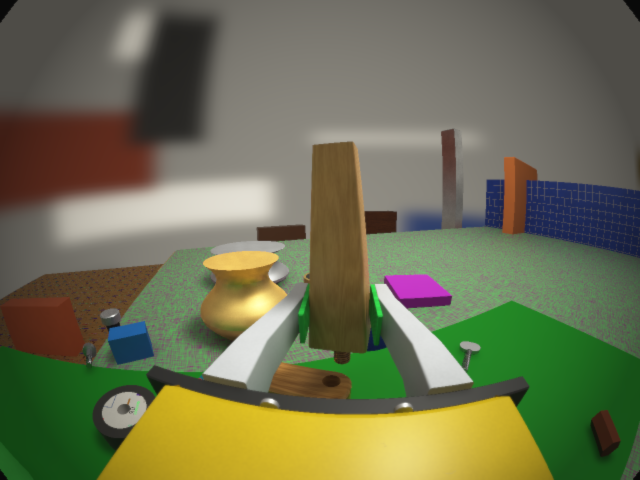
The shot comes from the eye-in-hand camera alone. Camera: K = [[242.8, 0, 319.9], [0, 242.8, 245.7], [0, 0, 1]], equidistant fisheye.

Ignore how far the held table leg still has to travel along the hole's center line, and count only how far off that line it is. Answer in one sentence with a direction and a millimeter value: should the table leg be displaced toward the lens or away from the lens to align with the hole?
It should be displaced 9.6 mm toward the lens.

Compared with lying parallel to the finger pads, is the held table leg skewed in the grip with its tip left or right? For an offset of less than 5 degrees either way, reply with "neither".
neither

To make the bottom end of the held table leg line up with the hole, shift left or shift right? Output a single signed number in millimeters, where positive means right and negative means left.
-5.9

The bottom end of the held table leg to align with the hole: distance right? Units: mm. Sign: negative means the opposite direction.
-5.9

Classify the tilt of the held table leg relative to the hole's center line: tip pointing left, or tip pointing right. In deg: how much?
2 degrees right

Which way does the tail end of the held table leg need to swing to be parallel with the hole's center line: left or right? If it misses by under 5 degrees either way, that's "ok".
ok

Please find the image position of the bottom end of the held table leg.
(342, 359)

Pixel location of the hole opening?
(331, 380)

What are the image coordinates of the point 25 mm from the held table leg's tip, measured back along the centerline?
(341, 324)

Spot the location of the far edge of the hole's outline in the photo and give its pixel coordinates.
(331, 375)

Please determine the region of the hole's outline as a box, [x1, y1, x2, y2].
[322, 375, 340, 387]

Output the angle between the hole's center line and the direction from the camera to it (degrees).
47

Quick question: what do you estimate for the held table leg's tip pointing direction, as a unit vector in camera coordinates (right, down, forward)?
[0.04, 0.98, 0.19]

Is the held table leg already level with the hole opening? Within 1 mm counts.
No

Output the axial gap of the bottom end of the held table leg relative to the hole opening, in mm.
9.2
